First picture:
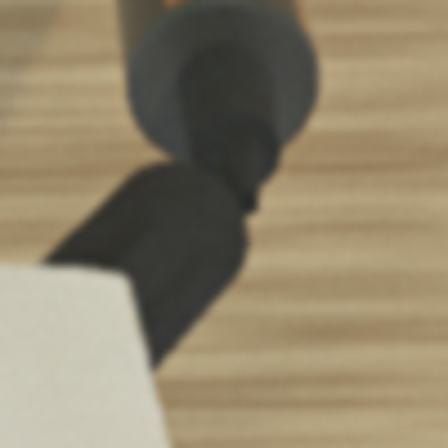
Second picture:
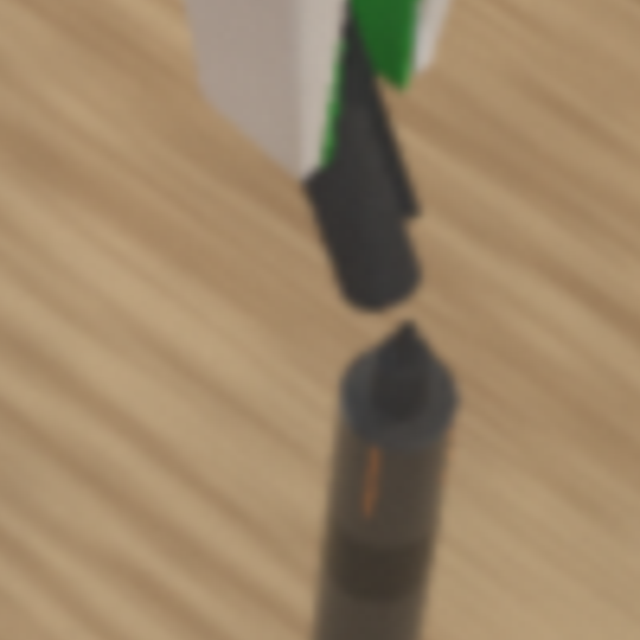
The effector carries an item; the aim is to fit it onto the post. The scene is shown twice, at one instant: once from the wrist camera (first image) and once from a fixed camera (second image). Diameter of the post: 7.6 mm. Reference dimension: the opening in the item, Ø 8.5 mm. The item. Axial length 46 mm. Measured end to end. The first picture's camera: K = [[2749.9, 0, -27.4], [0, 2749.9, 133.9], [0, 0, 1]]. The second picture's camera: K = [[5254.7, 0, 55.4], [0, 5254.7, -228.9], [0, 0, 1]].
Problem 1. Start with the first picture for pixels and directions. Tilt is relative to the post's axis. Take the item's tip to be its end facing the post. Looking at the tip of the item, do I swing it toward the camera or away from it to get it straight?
Toward
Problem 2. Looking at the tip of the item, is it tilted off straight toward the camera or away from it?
Away
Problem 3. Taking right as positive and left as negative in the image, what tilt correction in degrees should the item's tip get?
-24°
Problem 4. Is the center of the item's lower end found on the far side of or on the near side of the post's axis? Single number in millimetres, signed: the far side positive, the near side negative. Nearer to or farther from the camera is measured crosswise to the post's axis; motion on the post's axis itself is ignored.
-1
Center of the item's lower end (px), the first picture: (181, 228)
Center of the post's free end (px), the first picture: (244, 203)
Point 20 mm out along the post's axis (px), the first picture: (271, 349)
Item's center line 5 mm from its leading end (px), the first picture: (154, 256)
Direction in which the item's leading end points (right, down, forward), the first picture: [0.43, -0.35, 0.83]
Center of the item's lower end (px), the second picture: (381, 283)
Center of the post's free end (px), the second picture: (408, 326)
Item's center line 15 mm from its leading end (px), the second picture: (351, 197)
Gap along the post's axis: 5 mm
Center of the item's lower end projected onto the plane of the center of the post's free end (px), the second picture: (379, 300)
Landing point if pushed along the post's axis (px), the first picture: (176, 197)
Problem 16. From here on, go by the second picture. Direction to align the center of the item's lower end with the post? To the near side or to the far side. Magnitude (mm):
3 mm to the near side
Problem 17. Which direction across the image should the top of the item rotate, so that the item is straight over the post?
Right
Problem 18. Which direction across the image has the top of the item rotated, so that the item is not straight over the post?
Left
